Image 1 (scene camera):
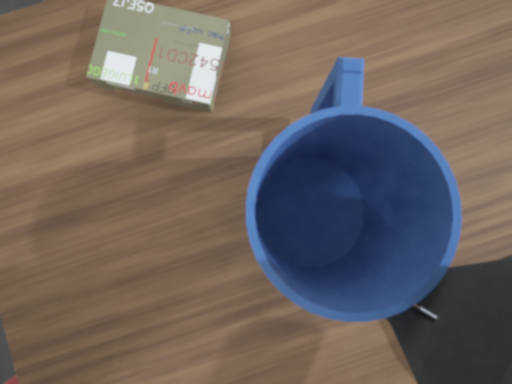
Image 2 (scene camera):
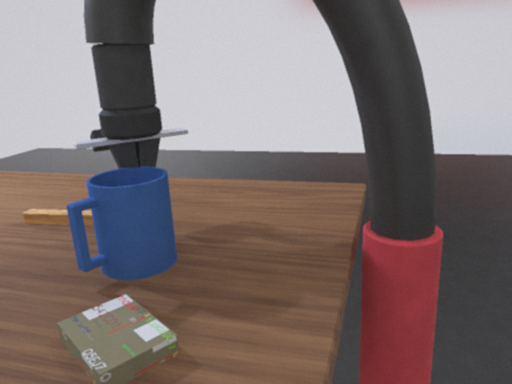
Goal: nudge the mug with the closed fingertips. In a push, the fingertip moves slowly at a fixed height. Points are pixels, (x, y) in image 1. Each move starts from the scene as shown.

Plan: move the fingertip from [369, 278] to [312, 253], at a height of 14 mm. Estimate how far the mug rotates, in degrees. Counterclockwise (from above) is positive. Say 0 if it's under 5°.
-16

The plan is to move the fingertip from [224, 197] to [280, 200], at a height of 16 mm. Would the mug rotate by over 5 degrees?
No.

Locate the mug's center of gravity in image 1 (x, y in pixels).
[322, 201]
